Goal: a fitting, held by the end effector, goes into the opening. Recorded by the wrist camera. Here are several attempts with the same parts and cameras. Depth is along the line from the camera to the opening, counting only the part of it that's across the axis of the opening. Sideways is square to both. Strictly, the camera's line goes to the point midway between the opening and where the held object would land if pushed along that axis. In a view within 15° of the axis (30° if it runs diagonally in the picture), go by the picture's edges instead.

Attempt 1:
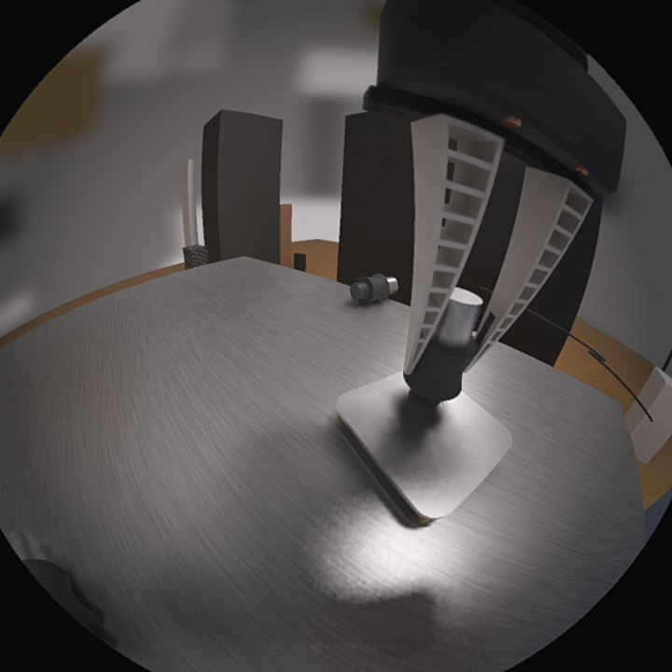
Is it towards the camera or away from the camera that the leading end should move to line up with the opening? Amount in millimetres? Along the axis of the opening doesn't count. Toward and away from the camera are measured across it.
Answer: 0.0 mm
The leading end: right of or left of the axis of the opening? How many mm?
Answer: 0.0 mm
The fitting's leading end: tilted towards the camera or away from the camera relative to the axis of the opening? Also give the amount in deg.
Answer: 0.0 degrees
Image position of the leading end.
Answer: (426, 395)
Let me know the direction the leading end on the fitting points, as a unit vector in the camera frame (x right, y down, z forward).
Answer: [-0.04, 0.87, 0.50]
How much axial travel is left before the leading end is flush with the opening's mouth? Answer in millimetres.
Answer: 0.8 mm

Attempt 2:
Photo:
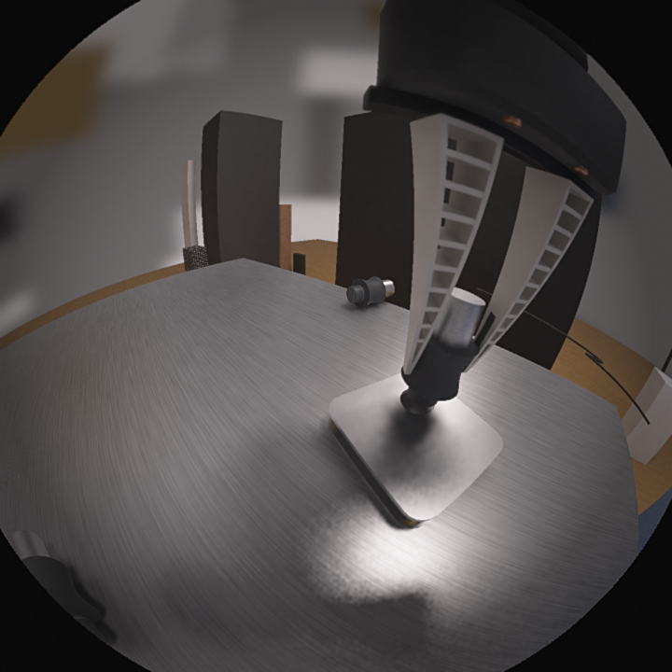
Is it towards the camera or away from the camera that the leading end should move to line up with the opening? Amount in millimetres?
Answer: away, 0.8 mm
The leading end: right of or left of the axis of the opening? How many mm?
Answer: right, 1.6 mm
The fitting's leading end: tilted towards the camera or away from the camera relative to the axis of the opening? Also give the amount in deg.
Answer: towards, 3.3 degrees
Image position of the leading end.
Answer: (422, 395)
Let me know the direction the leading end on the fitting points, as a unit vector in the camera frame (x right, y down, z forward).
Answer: [-0.13, 0.87, 0.48]
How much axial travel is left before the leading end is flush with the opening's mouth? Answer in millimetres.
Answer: 5.4 mm

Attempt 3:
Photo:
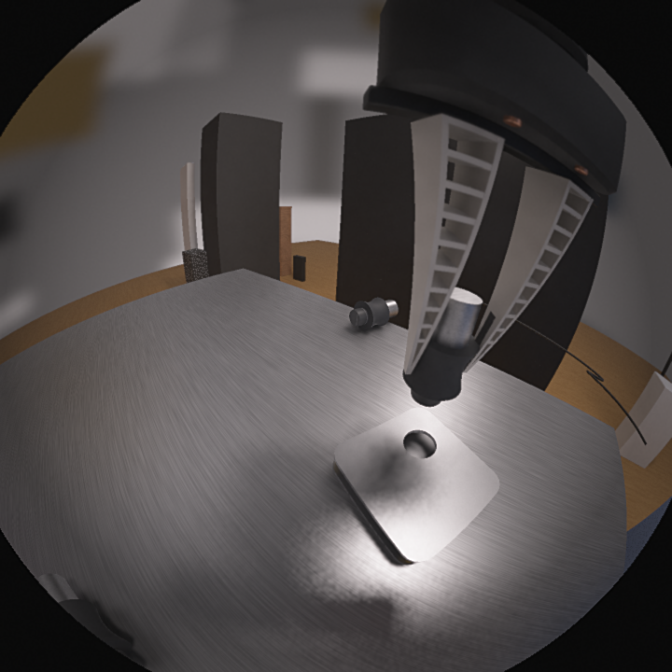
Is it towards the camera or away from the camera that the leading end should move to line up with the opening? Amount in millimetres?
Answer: towards, 12.1 mm
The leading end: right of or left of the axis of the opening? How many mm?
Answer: left, 9.5 mm
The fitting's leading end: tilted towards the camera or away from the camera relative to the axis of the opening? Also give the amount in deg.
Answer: towards, 0.8 degrees
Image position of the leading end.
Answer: (425, 395)
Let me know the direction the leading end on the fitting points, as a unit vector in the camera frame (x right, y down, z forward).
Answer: [-0.06, 0.87, 0.49]
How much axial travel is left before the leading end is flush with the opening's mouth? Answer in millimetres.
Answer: 26.5 mm

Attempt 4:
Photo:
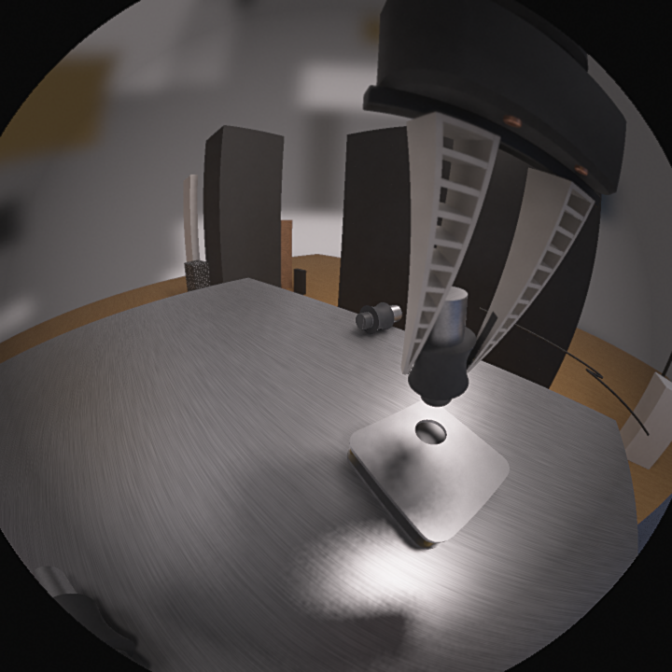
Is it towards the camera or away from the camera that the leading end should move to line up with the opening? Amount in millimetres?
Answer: towards, 2.7 mm
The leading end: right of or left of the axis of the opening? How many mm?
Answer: left, 5.8 mm
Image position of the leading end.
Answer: (436, 396)
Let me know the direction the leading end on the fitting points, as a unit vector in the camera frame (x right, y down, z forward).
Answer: [0.16, 0.89, 0.42]
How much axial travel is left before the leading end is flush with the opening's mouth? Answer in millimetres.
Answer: 25.2 mm

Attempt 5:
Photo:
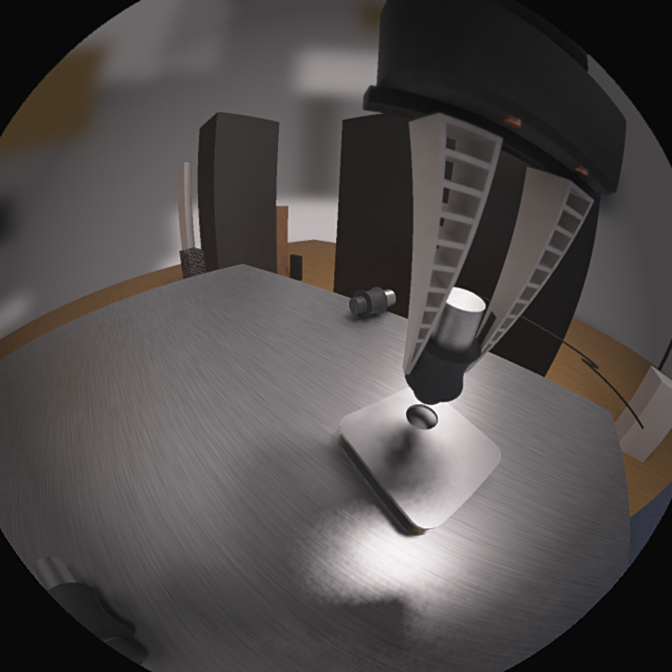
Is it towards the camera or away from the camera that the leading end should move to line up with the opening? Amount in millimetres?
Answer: towards, 1.2 mm
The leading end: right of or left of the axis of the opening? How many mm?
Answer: left, 2.3 mm
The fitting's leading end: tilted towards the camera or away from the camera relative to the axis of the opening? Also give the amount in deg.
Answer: away, 6.2 degrees
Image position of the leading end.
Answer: (428, 392)
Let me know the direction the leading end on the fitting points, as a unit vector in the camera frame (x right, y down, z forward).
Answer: [0.00, 0.81, 0.58]
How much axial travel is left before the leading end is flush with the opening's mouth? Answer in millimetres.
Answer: 18.4 mm

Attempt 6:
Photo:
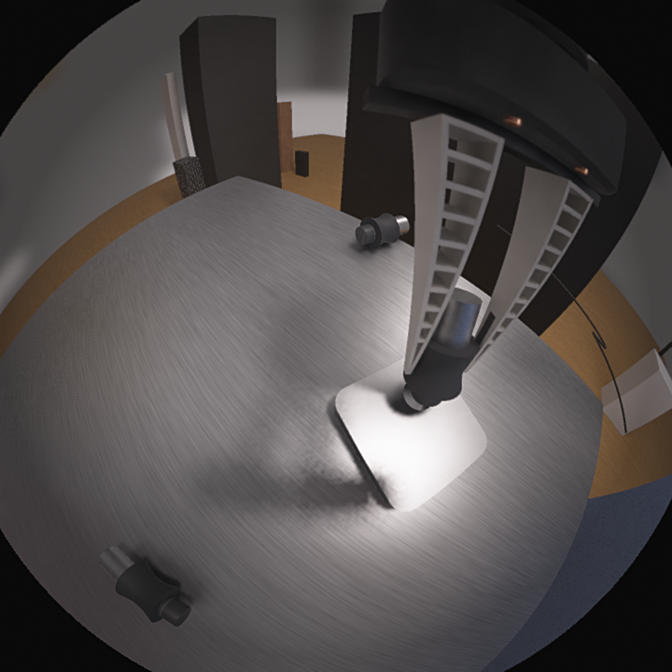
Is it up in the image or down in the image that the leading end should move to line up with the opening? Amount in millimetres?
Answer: up, 4.8 mm
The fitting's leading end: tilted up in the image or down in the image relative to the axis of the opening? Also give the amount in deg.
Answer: down, 25.8 degrees
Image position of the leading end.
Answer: (426, 395)
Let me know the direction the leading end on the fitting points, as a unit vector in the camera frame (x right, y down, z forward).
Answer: [-0.04, 0.87, 0.50]
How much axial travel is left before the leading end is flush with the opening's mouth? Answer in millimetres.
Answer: 9.3 mm

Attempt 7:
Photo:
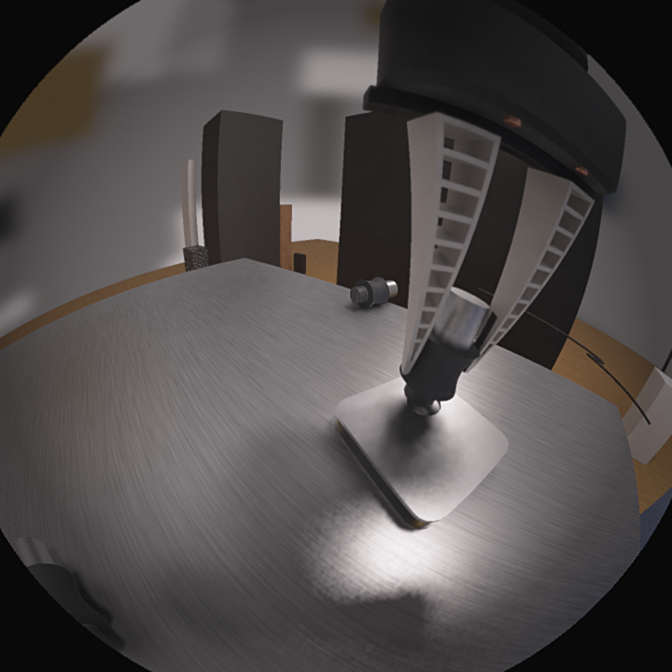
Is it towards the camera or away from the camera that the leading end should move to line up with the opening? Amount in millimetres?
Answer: away, 3.2 mm
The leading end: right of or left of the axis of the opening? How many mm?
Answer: left, 4.7 mm
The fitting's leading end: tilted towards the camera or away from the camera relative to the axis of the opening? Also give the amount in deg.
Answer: towards, 5.9 degrees
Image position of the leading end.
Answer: (418, 395)
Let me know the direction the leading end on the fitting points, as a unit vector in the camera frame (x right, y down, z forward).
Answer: [-0.23, 0.85, 0.48]
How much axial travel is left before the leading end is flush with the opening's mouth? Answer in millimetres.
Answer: 6.0 mm

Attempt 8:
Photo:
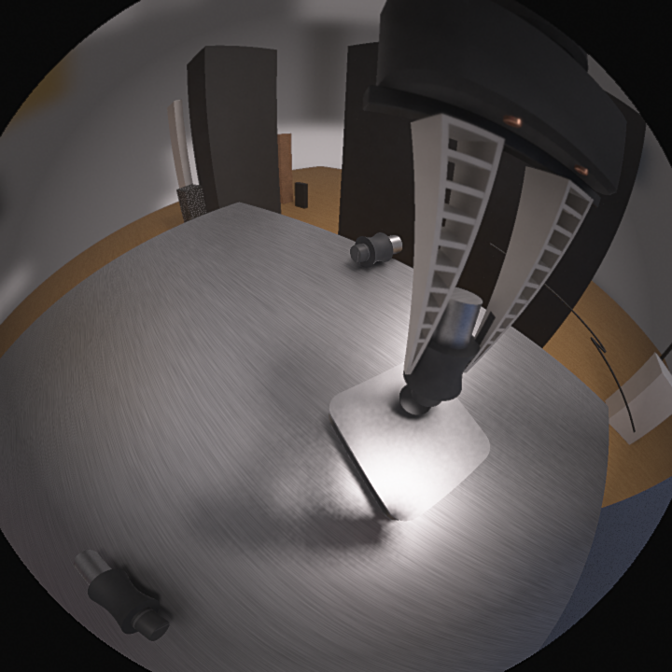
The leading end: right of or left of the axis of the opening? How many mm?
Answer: right, 3.9 mm
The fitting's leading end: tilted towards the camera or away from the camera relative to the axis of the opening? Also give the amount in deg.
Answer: towards, 13.6 degrees
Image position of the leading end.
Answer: (426, 395)
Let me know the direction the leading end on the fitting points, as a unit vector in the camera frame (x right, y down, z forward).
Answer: [-0.04, 0.87, 0.50]
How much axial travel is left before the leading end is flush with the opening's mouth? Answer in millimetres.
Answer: 7.4 mm
